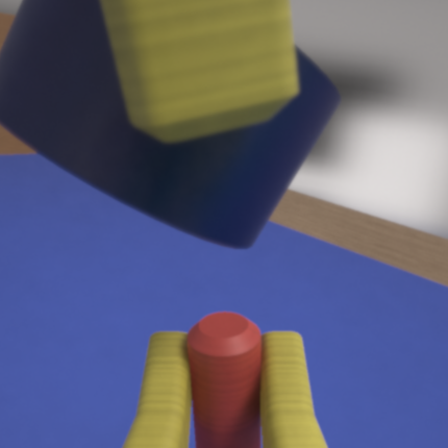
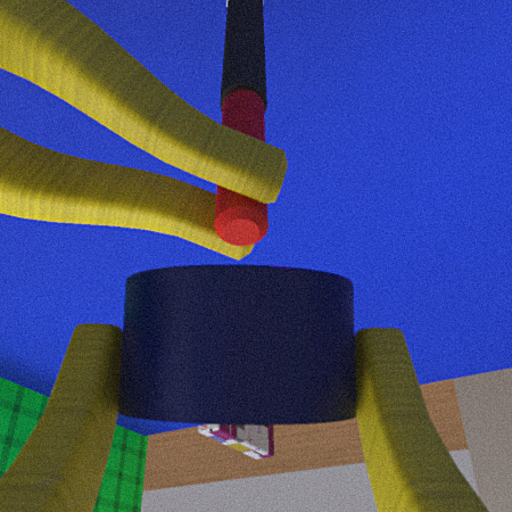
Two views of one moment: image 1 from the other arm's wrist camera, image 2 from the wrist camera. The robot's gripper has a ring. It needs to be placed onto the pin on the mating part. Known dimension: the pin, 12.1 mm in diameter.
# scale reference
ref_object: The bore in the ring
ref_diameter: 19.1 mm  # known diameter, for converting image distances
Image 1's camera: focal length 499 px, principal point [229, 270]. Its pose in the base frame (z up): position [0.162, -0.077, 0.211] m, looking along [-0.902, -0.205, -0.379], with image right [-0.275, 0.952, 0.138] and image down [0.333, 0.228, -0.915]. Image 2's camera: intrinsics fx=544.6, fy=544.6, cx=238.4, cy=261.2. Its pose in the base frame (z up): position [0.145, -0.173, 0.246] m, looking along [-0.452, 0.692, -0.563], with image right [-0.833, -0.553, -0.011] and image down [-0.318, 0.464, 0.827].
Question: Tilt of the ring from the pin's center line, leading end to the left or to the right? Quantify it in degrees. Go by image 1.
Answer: 33° left

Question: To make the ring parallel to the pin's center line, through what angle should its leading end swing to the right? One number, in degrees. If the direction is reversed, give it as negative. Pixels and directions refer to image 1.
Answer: +33

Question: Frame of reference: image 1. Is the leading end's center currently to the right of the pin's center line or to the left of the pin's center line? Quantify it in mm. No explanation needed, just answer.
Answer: 12.1 mm left

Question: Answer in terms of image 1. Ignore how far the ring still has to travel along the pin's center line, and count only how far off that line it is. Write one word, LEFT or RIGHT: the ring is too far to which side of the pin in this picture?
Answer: LEFT

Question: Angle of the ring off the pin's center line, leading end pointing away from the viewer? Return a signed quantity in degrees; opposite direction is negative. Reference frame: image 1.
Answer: -7

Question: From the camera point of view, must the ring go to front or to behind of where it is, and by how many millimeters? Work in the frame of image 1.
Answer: To behind, 2.3 mm
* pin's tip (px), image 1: [223, 324]
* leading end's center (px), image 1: [128, 173]
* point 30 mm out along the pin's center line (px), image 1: [216, 137]
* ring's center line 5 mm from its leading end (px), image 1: [146, 139]
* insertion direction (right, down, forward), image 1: [0.03, 0.90, 0.43]
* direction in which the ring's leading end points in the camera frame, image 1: [-0.51, 0.83, 0.22]
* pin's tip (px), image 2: [241, 232]
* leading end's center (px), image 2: [239, 283]
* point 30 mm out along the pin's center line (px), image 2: [239, 343]
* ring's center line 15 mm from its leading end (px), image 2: [238, 372]
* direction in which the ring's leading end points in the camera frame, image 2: [0.02, -0.98, 0.18]
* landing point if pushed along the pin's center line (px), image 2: [241, 188]
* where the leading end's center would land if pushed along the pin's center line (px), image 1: [148, 338]

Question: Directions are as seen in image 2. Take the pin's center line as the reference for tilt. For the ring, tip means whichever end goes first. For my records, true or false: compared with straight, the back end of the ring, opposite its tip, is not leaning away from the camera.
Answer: False

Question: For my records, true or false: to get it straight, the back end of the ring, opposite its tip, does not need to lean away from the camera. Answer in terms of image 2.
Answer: True
